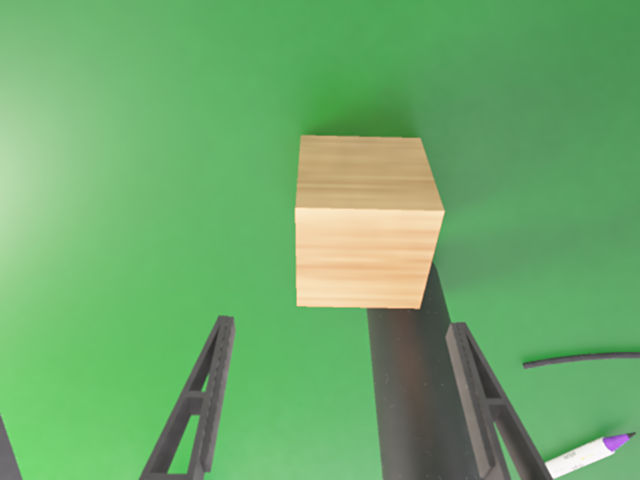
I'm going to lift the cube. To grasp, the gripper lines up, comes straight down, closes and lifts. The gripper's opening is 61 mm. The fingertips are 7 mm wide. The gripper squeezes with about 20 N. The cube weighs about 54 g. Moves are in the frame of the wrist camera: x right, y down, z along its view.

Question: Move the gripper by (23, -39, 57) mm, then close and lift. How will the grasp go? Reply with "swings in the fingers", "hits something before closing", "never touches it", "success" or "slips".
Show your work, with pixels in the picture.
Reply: Open fingertips: (316, 202) and (464, 207)
Their height above the table: 3 mm
Way in: a finger hits the cube at (315, 267).
Answer: hits something before closing
